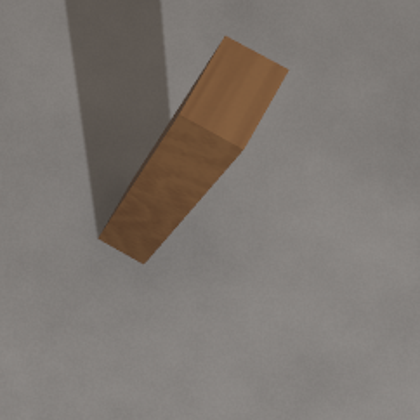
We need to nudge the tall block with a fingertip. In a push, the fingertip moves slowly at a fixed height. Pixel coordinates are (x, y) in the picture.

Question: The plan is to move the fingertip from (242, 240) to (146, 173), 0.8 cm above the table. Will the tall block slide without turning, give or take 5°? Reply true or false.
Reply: false
